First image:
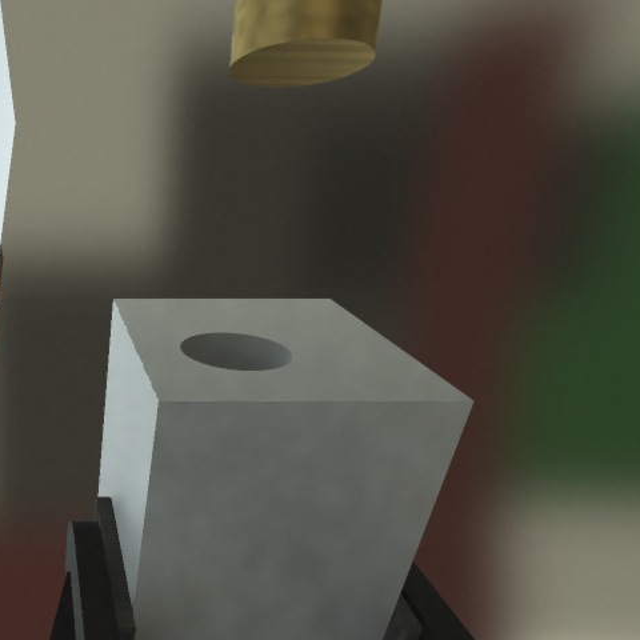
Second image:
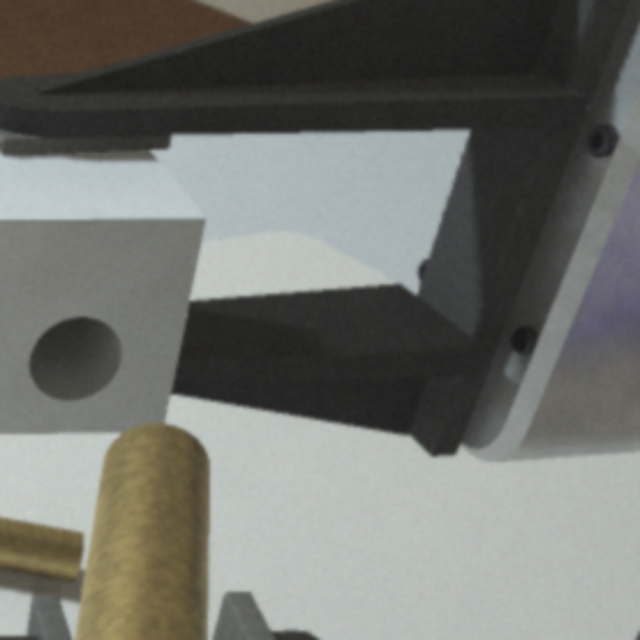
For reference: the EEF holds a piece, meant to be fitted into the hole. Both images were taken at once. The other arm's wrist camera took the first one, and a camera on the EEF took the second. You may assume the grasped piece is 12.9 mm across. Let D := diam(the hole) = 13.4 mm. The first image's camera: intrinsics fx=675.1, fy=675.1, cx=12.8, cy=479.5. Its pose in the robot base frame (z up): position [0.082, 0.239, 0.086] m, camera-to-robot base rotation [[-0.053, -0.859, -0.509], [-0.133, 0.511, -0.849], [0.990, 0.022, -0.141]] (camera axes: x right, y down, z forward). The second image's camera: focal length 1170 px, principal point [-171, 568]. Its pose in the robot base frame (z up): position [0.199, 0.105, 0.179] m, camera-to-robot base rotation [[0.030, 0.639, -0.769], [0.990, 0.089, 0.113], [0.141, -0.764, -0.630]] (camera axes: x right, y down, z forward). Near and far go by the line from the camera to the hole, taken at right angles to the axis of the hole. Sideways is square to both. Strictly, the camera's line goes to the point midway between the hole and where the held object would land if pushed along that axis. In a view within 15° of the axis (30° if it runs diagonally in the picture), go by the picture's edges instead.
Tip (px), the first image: [299, 65]
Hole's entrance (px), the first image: [235, 350]
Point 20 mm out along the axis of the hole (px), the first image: [266, 173]
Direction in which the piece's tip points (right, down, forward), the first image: [-0.01, 0.97, 0.24]
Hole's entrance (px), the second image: [75, 359]
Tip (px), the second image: [155, 469]
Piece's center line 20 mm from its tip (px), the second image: [147, 559]
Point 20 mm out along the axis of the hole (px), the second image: [107, 429]
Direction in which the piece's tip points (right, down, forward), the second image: [0.26, -0.56, 0.78]
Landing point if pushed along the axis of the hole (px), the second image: [101, 359]
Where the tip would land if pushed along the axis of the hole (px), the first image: [244, 361]
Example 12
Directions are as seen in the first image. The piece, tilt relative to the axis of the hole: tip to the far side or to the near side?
Near side
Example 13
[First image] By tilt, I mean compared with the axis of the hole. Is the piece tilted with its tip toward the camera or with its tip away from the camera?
It's tilted 17° with its tip toward the camera.
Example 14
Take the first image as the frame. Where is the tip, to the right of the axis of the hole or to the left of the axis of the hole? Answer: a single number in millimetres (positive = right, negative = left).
1.3
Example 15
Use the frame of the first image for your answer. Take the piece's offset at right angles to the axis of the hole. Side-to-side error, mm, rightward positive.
1.3 mm
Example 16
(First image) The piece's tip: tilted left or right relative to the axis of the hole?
Right
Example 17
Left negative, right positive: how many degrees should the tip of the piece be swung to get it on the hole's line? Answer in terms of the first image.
-5°
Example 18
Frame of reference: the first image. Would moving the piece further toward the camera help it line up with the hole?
No
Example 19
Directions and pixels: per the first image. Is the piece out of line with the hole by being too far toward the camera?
Yes
